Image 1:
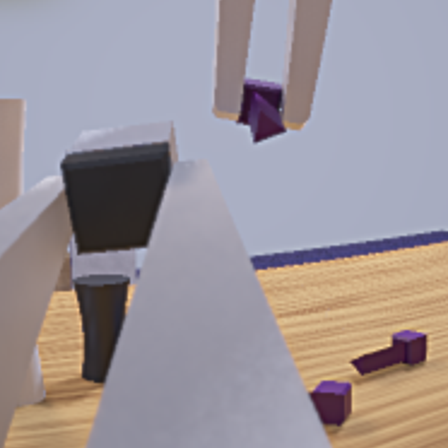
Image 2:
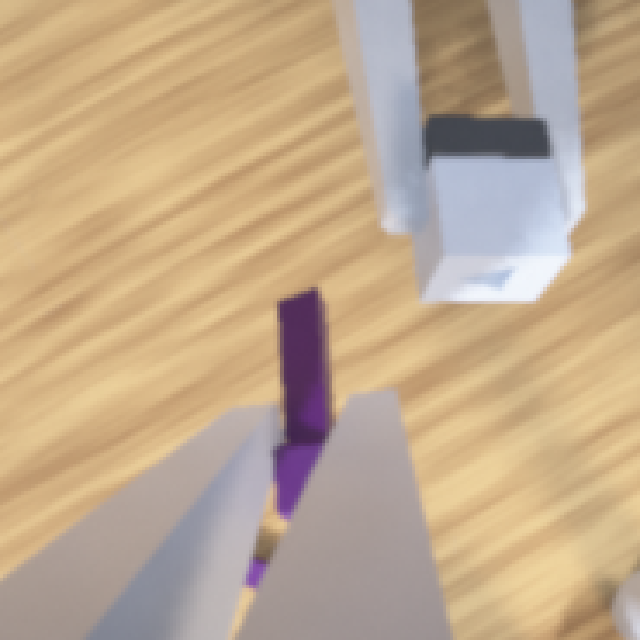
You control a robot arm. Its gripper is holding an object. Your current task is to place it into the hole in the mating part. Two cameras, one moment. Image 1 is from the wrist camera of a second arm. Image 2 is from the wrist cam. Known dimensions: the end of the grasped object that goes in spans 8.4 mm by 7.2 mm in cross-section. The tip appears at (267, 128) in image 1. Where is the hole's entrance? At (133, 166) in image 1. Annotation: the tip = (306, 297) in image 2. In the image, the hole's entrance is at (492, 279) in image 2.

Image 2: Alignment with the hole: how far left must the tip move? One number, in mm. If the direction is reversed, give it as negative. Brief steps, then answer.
Tip at (306, 297), hole at (492, 279)
Gap along the axis ≈ 4.4 mm
Pushed straight in, it lands at (305, 271)
Its miss has a component of 185.6 px left
Scale that way ≈ 6.18 px/mm
Offset = 185.6 / 6.18 = 30.0 mm
Final answer: -30.0

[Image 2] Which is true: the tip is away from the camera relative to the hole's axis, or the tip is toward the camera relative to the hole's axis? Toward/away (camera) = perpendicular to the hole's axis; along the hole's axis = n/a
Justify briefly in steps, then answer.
Image 2: tip at (306, 297), hole at (492, 279)
Image 1: tip at (267, 128), hole at (133, 166)
Let g be the gap along the axis, d the offset away from image 2's camera, and s the offset to the right in image 2
s ≈ -30.0 mm
In image 2 it looks -1.1 mm out along the axis: 0.93 g + 0.37 d + 0.04 s = -1.1
In image 1 it looks 18.6 mm out along the axis: 0.31 g - 0.92 d - 0.23 s = 18.6
Solving: g = 4.6 mm, d = -11.2 mm
Final answer: Toward

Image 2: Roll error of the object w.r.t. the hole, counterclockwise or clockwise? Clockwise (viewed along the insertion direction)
Counterclockwise

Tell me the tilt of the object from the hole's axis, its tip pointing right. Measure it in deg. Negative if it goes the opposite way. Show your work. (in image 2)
Tip at (306, 297)
20 mm back along its center line: (315, 422)
If it were straight, that would be at (315, 422)
The difference has a component of 0.0 px right
At about 6.67 px/mm, that's 0.0 / 6.67 = 0.0 mm
Its back end leans asin(0.0 / 20) = 0° that way
Final answer: 0

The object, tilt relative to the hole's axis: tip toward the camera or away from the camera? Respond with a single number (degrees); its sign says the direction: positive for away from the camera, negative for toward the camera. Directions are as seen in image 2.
0
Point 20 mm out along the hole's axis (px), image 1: (141, 144)
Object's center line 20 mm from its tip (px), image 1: (260, 110)
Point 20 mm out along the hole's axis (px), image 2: (507, 394)
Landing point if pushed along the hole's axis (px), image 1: (268, 133)
